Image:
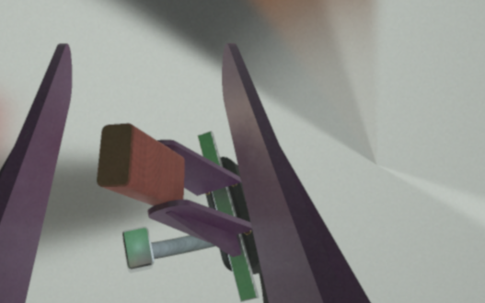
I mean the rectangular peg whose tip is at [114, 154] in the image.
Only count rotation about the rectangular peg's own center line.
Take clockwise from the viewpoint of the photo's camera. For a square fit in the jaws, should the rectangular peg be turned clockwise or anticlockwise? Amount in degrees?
anticlockwise, 16°

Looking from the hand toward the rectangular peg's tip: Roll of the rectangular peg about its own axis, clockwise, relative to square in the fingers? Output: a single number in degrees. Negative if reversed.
-16

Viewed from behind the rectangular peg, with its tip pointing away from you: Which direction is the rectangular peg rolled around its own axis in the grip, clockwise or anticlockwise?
anticlockwise
